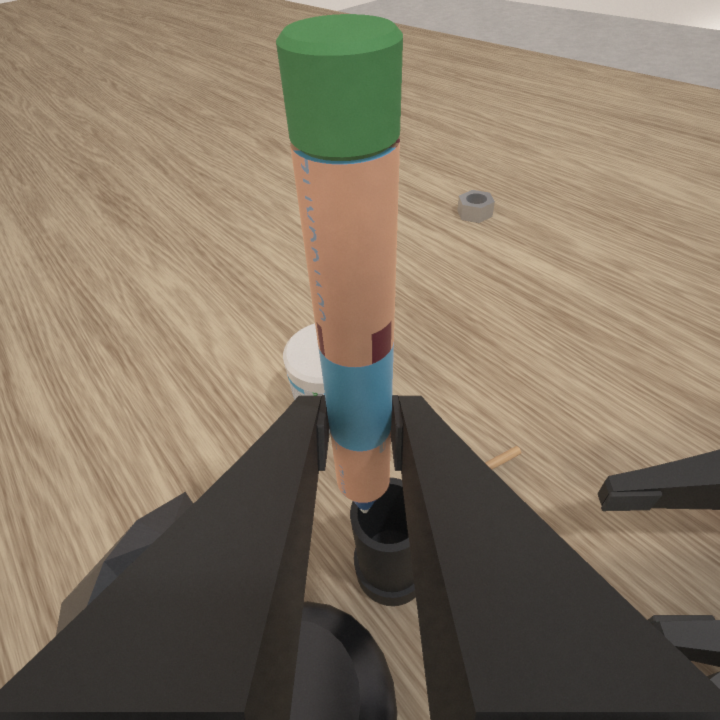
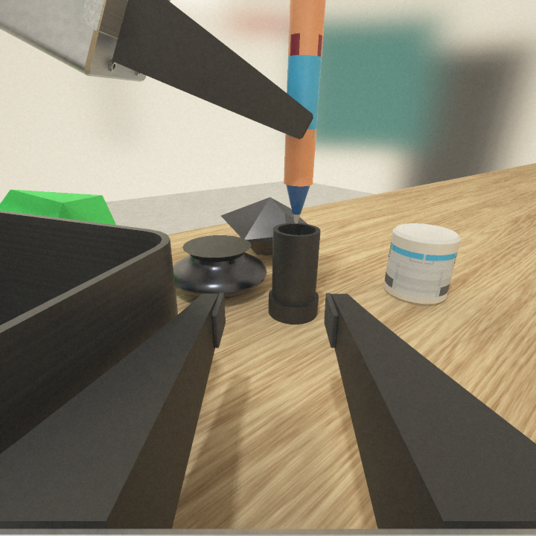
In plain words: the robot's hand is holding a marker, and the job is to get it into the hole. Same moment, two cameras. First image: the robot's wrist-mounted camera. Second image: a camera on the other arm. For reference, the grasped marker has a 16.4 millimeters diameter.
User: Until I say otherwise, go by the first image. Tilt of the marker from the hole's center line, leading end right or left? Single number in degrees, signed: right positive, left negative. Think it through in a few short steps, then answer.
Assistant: Leading end at [365, 510]
50 mm back along its center line: [360, 428]
If it were straight, that would be at [353, 428]
The difference has a component of 6.9 px right
At about 3.74 px/mm, that's 6.9 / 3.74 = 1.8 mm
Its upper end leans asin(1.8 / 50) = 2° that way, so its leading end points left
Final answer: -2
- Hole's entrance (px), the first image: [388, 512]
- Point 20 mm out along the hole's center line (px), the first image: [387, 484]
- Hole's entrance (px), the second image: [296, 229]
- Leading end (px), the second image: [296, 223]
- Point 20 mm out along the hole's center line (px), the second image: [298, 194]
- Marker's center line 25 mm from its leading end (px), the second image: [298, 180]
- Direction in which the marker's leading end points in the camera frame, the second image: [-0.02, 0.90, 0.43]
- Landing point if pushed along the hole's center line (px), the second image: [295, 225]
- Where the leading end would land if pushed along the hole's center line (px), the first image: [365, 512]
